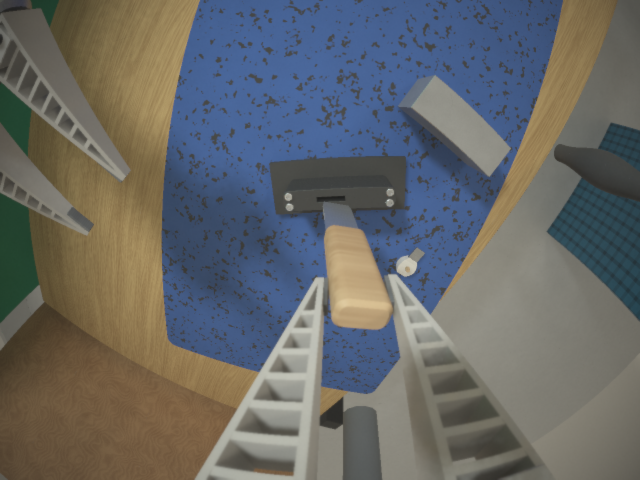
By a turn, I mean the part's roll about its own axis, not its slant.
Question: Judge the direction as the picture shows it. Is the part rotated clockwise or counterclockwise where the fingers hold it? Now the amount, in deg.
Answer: clockwise, 15°
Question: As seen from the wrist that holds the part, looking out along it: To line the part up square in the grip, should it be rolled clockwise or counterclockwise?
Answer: counterclockwise
